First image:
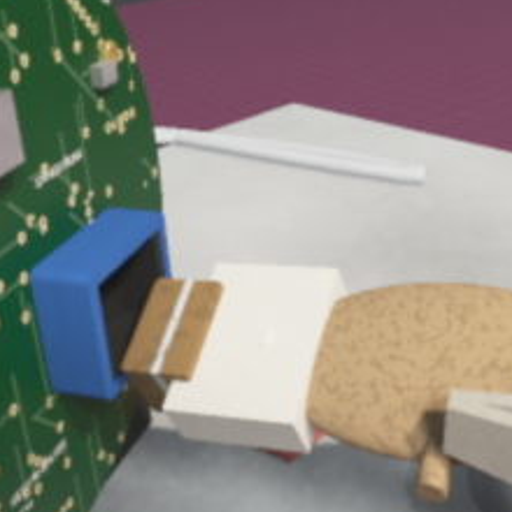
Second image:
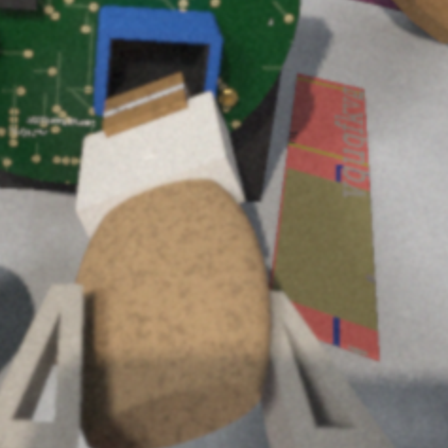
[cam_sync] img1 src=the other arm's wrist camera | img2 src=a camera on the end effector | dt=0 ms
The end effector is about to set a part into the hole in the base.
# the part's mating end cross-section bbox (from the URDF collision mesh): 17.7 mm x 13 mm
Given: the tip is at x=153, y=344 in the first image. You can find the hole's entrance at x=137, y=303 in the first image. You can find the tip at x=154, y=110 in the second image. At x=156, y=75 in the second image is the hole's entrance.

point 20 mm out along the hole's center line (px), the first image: x=254, y=316
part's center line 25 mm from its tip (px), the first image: x=296, y=356
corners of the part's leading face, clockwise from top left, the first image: x=156, y=281, x=182, y=324, x=150, y=407, x=120, y=368
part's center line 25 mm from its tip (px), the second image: x=158, y=188
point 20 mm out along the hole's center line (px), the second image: x=164, y=136
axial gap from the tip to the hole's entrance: 2.0 mm
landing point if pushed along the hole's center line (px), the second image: x=153, y=104
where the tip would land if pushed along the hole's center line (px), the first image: x=142, y=343
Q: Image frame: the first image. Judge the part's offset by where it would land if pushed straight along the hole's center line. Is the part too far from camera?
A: Yes
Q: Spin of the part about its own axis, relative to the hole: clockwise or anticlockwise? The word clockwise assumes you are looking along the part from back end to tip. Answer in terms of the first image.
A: anticlockwise
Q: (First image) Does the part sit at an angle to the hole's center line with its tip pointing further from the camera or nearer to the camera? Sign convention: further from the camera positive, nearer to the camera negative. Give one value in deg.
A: +4.3
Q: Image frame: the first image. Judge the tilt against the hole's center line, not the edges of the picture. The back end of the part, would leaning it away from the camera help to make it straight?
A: Yes
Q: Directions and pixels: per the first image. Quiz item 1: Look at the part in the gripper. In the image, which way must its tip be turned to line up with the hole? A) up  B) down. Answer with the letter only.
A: A
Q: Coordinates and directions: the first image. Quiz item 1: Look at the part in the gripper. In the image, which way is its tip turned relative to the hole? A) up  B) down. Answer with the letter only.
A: B
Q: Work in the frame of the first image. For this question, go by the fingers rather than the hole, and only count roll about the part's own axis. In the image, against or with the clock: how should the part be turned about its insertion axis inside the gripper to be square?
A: with the clock
